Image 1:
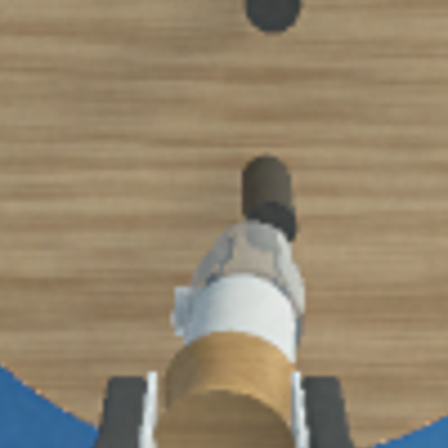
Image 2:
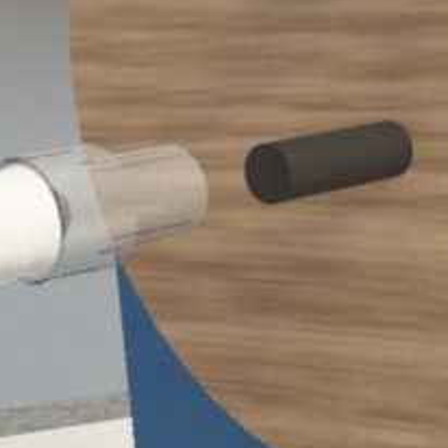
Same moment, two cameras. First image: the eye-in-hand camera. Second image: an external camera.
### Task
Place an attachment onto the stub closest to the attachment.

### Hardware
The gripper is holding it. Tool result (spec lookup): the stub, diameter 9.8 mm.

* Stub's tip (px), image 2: [267, 174]
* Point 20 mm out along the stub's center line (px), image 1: [273, 264]
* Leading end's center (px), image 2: [177, 190]
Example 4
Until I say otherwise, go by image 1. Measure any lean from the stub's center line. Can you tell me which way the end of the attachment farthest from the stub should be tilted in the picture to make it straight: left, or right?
Right
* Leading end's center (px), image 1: [251, 258]
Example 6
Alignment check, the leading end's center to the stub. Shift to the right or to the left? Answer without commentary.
Right
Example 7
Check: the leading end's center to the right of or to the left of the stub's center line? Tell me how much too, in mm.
4 mm left
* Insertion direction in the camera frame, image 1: [0.00, -0.36, 0.93]
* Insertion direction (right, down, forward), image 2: [0.63, -0.22, 0.75]
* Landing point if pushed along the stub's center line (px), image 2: [249, 175]
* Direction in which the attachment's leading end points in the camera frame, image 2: [0.68, -0.23, 0.70]
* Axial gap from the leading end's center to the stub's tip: 17 mm
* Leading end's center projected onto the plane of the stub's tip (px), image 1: [250, 229]
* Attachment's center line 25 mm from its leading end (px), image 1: [243, 313]
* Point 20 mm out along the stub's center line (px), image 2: [179, 192]
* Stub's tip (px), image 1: [270, 227]
